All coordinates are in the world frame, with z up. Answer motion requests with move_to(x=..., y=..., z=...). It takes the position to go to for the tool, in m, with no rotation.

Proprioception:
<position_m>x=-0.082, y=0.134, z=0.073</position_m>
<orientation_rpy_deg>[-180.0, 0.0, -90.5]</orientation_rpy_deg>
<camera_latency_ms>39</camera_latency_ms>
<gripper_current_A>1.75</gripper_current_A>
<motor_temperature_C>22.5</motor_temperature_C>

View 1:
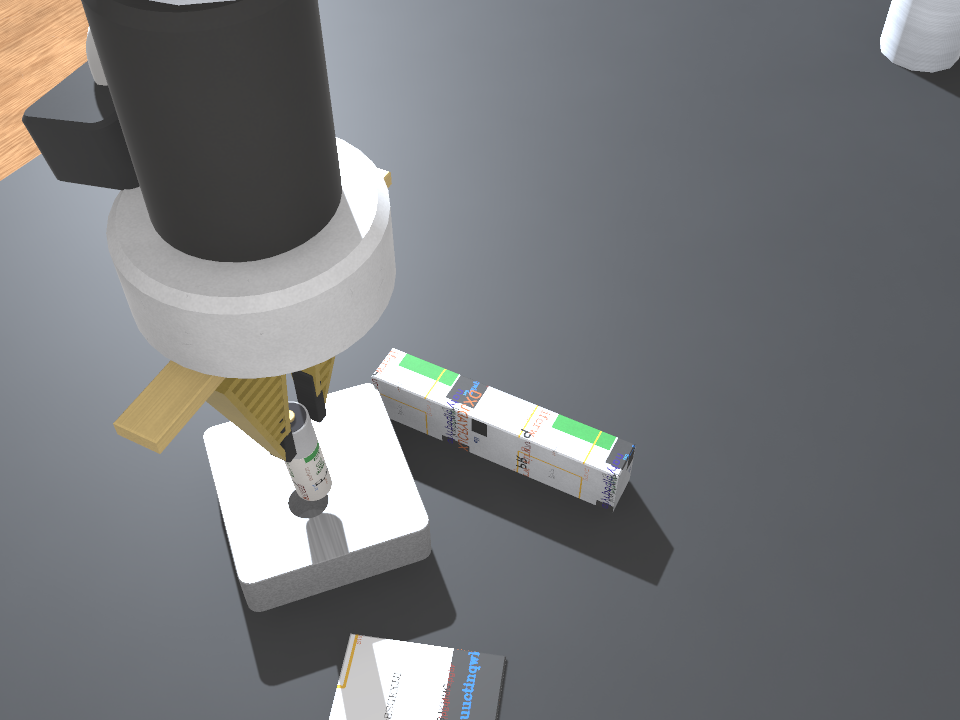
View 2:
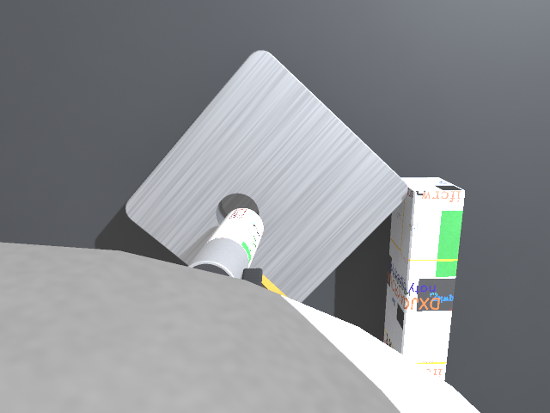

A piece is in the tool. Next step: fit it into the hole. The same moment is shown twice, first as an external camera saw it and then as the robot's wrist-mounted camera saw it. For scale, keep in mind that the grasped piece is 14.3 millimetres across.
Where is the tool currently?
x=-0.082, y=0.134, z=0.073
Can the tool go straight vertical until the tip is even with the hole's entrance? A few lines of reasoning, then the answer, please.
Now at x=-0.082, y=0.134, z=0.073
Move by x=0.000, y=0.000, z=-0.009
x: -0.082 + 0.000 = -0.082
y: 0.134 + 0.000 = 0.134
z: 0.073 - 0.009 = 0.064
Final answer: move_to(x=-0.082, y=0.134, z=0.064)
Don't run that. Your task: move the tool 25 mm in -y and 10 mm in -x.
move_to(x=-0.092, y=0.109, z=0.073)
